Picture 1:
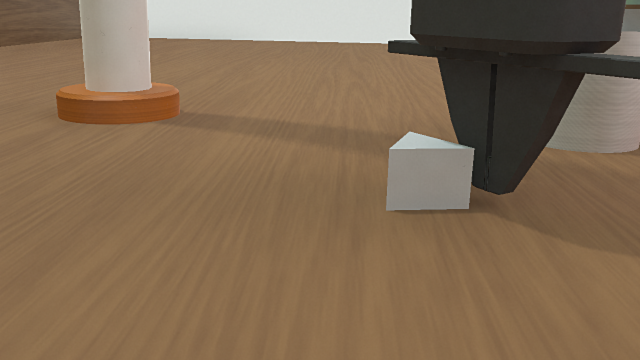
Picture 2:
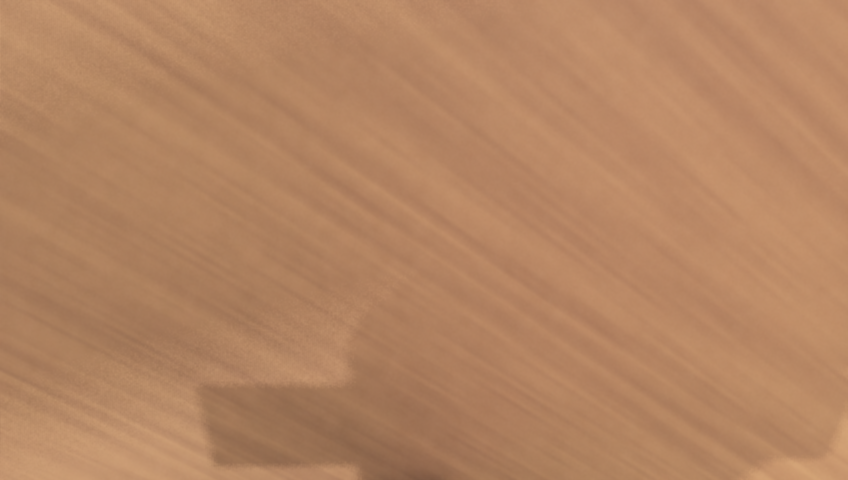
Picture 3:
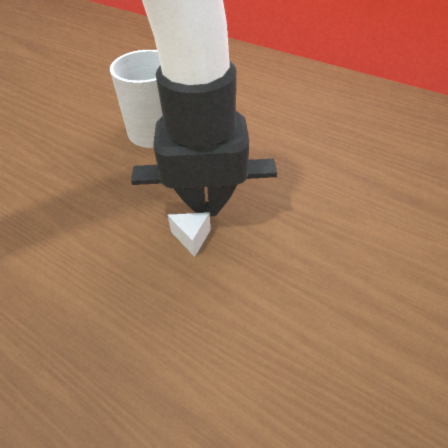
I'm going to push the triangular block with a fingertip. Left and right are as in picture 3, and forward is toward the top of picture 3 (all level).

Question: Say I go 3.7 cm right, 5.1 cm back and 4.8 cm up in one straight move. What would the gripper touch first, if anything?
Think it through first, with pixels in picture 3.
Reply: Path of the gripper's tip: (207, 214) to (246, 222)
Height above the table: 0.5 cm to 5.3 cm
After 1.9 cm, a finger hits the triangular block at (202, 213).
Answer: The triangular block
